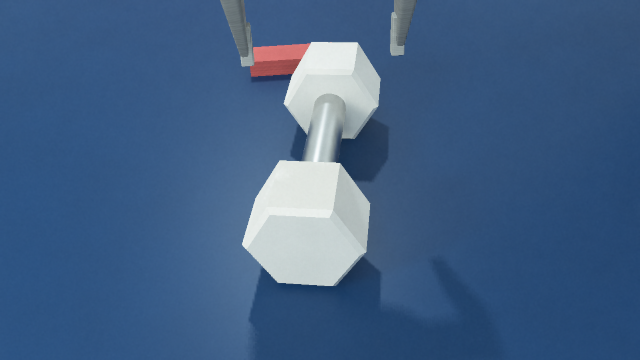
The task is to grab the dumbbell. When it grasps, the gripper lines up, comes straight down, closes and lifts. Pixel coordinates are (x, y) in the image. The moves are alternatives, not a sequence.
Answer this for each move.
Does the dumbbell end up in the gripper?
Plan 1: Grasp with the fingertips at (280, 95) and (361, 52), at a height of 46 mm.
No
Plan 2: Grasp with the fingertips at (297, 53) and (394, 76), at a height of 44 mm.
No
